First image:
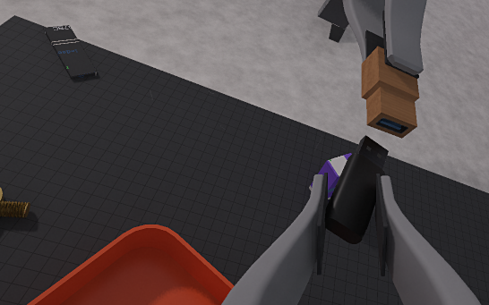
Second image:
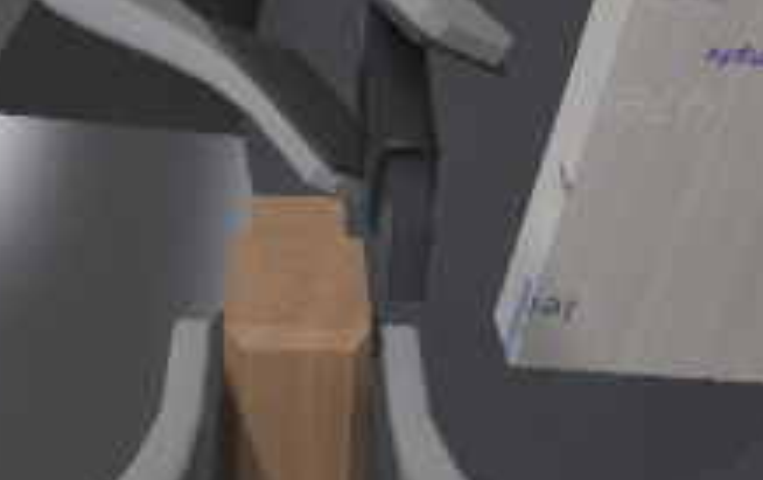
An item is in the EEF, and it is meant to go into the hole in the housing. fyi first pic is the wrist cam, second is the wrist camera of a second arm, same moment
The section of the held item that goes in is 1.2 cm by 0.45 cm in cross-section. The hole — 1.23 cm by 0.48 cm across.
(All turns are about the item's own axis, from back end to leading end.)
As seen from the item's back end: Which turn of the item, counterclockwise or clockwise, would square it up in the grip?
Counterclockwise
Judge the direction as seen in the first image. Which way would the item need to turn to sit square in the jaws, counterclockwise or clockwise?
Counterclockwise
